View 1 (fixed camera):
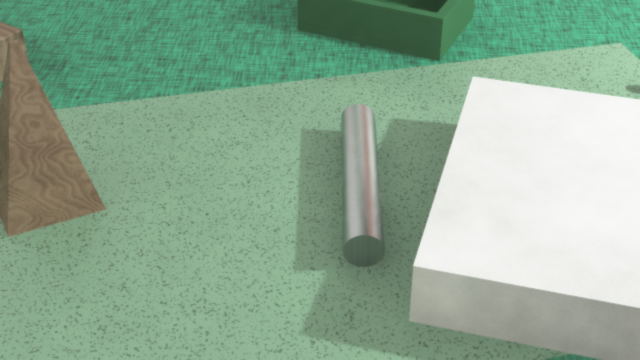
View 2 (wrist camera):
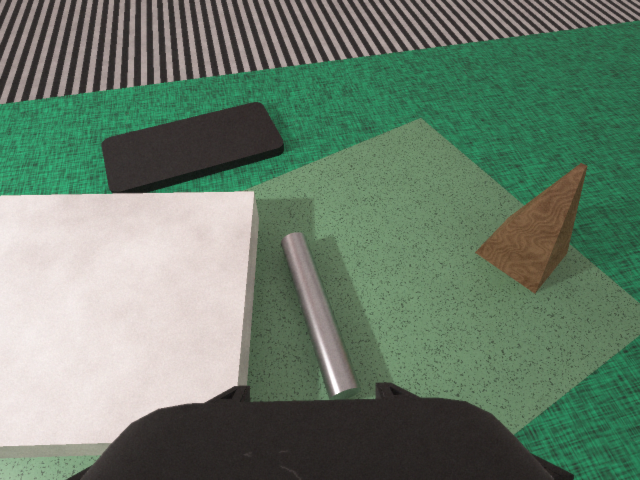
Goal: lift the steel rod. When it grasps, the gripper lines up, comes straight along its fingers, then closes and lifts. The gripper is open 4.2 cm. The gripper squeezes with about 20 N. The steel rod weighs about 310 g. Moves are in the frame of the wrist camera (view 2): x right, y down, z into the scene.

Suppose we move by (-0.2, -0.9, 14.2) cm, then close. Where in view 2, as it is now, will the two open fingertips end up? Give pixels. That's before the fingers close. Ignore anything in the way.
(282, 305) and (344, 304)

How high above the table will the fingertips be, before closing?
1.5 cm

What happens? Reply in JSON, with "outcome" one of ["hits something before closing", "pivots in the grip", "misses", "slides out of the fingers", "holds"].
{"outcome": "holds"}

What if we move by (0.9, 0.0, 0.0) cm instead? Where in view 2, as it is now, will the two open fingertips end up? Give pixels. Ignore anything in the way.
(277, 399) and (402, 396)

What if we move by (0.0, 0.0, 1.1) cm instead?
(255, 387) and (371, 385)
